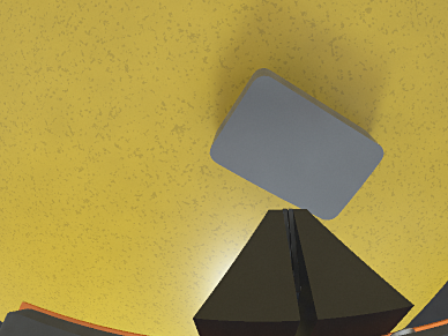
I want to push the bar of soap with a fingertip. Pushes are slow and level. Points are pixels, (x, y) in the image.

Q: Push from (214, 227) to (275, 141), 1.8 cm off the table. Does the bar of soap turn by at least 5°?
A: Yes.
